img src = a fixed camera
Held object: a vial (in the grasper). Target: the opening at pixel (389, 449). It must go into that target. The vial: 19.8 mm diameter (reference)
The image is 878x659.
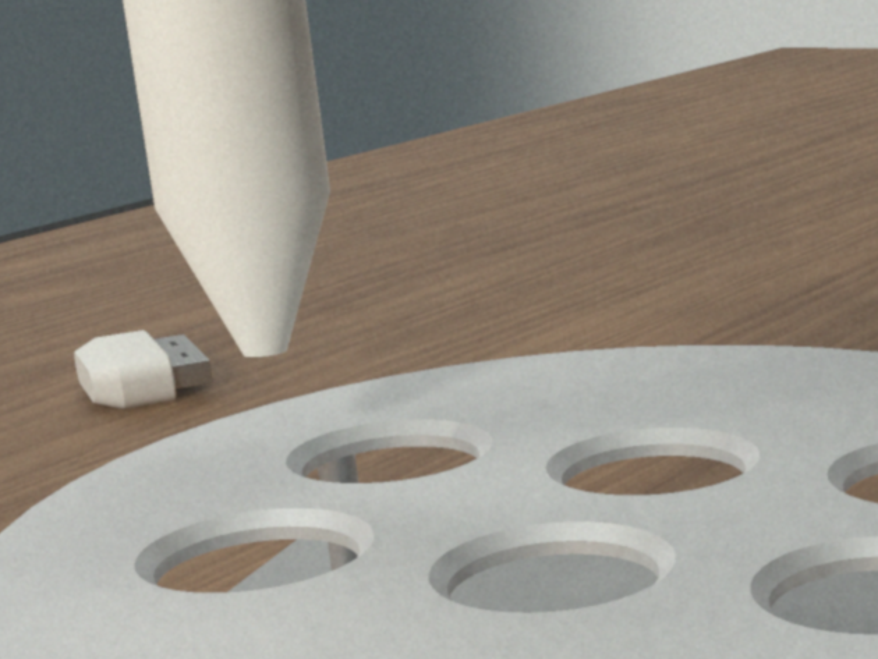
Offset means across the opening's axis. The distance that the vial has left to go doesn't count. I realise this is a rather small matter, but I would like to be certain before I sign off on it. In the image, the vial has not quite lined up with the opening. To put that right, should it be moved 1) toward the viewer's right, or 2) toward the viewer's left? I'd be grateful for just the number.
1
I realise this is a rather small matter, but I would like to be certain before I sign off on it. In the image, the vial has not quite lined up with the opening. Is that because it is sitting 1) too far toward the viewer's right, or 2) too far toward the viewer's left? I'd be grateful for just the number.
2
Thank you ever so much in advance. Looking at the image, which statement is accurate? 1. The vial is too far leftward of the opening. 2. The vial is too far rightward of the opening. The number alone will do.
1
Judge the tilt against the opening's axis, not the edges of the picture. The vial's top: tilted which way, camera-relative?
Away from the camera.
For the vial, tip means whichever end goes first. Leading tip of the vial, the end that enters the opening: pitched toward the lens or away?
Toward the lens
